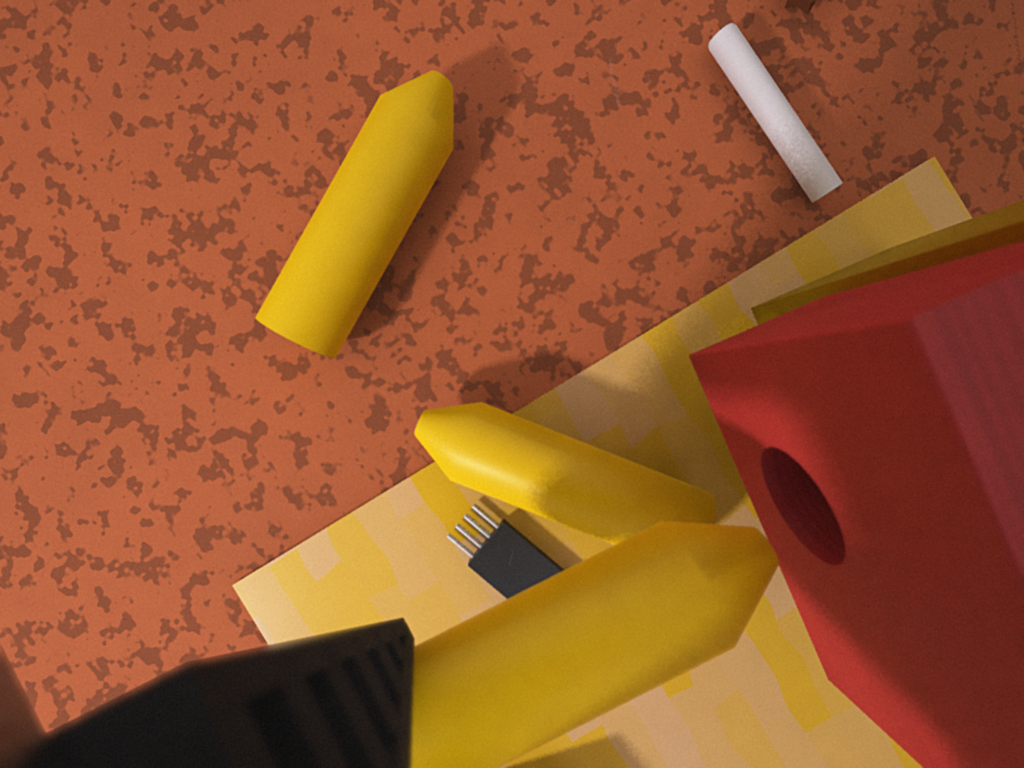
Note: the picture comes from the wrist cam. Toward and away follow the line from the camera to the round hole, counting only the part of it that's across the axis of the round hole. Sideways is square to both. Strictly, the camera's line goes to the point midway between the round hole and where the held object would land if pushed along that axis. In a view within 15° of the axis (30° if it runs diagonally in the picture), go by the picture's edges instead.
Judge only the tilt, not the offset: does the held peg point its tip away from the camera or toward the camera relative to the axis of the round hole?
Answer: Toward
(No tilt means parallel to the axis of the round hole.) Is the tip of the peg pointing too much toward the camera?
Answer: Yes
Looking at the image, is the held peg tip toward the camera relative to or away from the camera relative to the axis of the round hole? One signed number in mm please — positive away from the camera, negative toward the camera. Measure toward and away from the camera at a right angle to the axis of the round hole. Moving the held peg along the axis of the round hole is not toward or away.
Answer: -3.7
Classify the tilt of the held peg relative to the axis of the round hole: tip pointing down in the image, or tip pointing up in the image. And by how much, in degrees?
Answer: Up, 3.2 degrees
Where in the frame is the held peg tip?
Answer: [765, 546]
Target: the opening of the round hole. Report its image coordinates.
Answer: [799, 504]
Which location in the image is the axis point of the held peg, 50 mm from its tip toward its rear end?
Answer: [492, 684]
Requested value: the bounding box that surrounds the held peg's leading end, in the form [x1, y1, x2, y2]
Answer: [752, 526, 779, 565]
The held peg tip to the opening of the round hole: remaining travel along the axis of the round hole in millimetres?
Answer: 9.8 mm
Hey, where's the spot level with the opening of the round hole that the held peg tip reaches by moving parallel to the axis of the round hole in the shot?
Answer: [820, 522]
